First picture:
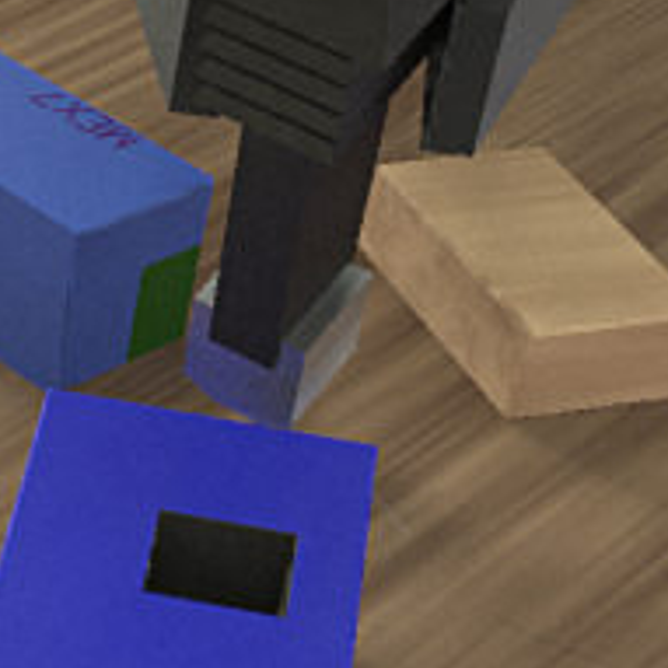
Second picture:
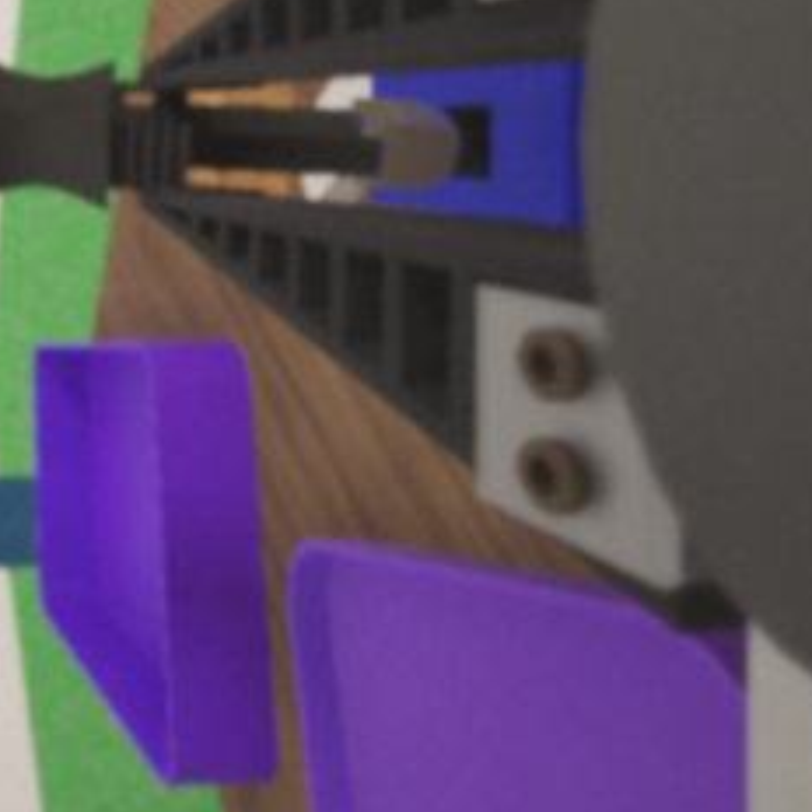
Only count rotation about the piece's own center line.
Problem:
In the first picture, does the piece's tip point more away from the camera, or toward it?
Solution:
away

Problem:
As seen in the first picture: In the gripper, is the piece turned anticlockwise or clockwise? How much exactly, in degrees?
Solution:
23 degrees clockwise

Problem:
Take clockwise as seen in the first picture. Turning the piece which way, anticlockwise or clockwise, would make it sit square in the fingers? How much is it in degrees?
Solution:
23 degrees anticlockwise
